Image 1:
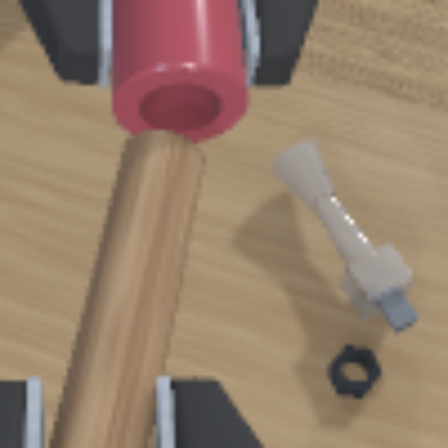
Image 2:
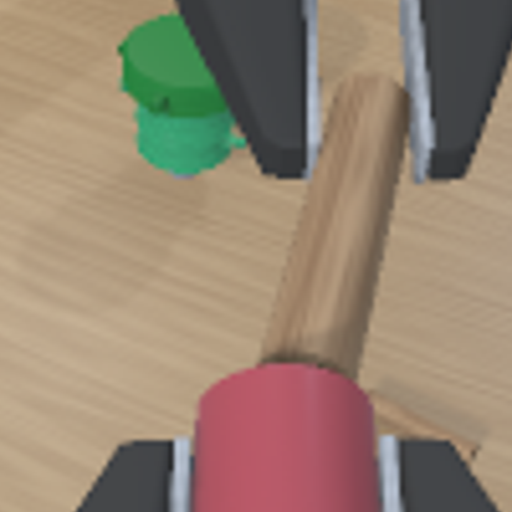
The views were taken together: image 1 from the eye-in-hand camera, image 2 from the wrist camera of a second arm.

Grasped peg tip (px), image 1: [164, 151]
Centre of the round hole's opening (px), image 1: [180, 108]
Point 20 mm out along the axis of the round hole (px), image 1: [189, 260]
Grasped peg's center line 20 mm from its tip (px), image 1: [131, 304]
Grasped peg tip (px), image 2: [303, 385]
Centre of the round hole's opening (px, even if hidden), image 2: [285, 412]
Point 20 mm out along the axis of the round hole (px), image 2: [283, 251]
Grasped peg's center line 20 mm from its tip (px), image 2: [341, 235]
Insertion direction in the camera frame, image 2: [0.02, 0.62, -0.78]
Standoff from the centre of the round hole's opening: 4.6 mm
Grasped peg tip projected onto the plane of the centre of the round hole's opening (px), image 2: [304, 426]
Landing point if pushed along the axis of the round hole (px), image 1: [163, 119]

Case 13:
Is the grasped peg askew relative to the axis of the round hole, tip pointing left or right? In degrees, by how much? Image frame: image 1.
12 deg right

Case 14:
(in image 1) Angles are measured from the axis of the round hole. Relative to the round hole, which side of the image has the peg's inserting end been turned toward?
Right

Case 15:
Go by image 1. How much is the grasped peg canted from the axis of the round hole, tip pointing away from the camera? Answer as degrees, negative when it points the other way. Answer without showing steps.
2

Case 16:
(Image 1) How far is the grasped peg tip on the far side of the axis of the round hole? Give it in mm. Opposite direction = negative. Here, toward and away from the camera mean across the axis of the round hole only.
2.0

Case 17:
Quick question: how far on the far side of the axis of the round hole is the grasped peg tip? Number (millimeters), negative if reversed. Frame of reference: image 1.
2.0

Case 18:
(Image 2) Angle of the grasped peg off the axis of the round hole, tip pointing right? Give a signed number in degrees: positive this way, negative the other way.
-13

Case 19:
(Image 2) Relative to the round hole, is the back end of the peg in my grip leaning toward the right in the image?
Yes
